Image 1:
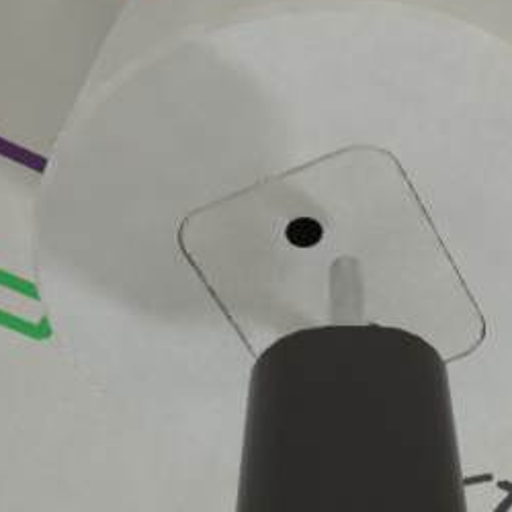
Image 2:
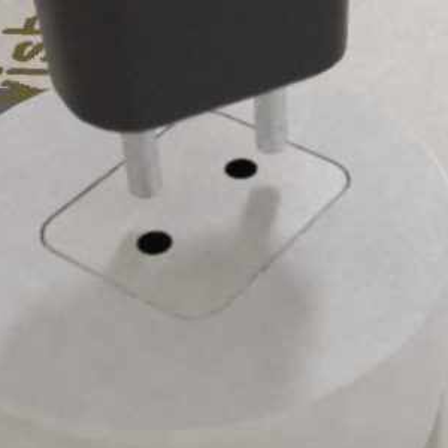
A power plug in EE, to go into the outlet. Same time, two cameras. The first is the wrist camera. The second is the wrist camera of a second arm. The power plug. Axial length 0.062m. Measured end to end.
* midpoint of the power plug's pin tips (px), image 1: (346, 328)
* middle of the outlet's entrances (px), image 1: (336, 285)
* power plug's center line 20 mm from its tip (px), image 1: (349, 482)
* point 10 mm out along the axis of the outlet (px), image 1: (337, 349)
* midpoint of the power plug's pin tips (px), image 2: (210, 168)
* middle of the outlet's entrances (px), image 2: (199, 204)
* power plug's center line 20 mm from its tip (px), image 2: (200, 37)
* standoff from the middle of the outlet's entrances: 0.44 cm
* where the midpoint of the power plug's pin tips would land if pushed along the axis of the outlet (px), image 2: (212, 193)
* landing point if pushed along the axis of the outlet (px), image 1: (345, 301)
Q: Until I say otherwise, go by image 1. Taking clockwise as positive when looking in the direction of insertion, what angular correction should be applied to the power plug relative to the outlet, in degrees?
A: -25°
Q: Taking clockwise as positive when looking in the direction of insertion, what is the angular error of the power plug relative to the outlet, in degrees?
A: 25°
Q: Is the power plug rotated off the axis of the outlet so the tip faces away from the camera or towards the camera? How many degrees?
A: 0°
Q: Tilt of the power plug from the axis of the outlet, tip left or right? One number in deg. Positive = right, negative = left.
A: 0
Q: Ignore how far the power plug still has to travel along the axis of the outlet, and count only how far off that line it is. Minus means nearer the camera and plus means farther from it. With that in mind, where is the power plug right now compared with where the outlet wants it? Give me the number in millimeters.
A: +2.6 mm
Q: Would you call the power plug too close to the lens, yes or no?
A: No
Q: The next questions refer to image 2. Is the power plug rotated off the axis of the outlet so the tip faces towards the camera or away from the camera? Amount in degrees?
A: 0°
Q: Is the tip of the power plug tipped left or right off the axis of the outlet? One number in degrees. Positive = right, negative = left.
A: 0
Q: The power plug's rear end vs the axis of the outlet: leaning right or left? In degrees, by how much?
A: 0°
